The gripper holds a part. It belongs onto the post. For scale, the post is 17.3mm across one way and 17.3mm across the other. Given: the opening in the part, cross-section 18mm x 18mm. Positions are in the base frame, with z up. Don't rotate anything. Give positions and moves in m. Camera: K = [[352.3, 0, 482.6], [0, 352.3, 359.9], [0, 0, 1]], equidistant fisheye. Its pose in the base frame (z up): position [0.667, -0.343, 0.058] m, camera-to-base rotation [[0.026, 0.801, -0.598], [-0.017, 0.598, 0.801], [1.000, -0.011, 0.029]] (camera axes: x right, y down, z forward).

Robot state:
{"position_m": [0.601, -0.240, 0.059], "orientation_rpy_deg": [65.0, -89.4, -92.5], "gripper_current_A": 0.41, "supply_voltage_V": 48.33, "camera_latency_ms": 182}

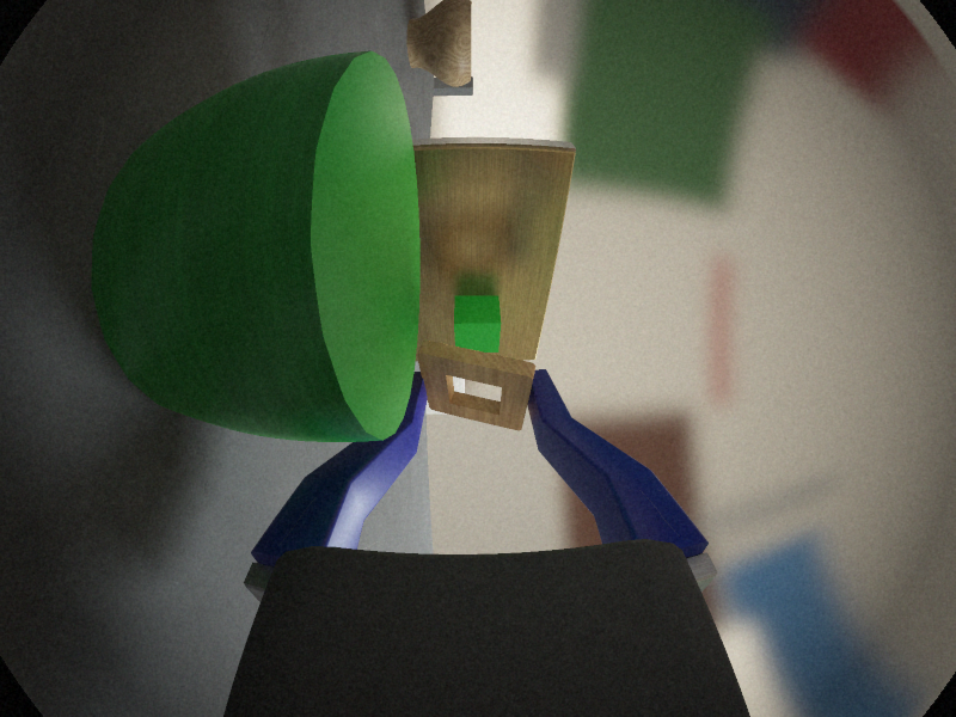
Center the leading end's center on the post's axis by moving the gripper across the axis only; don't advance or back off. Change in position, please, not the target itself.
[0.000, 0.003, 0.000]
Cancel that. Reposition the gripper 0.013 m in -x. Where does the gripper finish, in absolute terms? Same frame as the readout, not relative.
[0.588, -0.240, 0.059]
